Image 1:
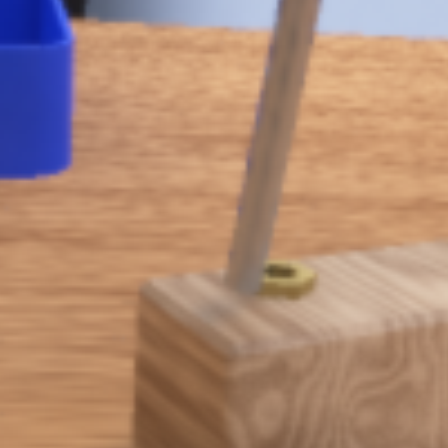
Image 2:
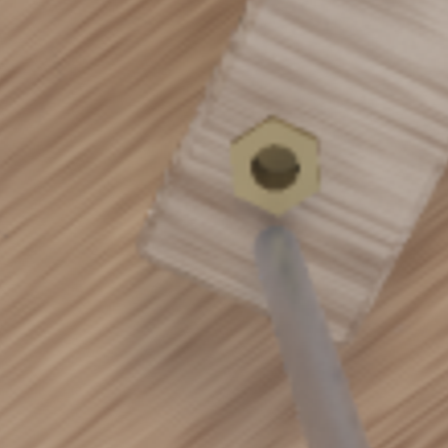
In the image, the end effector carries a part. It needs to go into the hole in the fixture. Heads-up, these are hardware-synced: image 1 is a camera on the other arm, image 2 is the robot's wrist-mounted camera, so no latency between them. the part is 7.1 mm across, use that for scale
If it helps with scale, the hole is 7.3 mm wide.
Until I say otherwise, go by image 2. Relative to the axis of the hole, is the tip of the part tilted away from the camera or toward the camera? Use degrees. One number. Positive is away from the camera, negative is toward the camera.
0
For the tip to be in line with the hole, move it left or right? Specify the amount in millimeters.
Left, 2.2 mm
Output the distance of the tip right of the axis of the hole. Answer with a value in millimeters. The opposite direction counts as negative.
2.2
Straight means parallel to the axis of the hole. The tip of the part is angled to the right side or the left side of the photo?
It is angled to the left side.
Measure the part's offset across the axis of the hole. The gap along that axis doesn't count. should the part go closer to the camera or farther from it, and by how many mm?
closer to the camera, 12.2 mm
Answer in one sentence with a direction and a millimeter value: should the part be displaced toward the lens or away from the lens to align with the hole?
It should be displaced 12.2 mm toward the lens.
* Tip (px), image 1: [242, 284]
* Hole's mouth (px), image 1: [278, 271]
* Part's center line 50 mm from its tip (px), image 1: [295, 23]
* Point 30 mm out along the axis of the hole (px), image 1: [290, 117]
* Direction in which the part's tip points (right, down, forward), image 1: [-0.19, 0.86, 0.48]
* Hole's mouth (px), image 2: [275, 168]
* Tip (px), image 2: [275, 248]
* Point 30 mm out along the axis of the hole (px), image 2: [263, 228]
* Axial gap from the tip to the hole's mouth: 0.7 mm
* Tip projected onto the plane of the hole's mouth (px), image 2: [275, 246]
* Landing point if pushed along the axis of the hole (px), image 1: [242, 288]
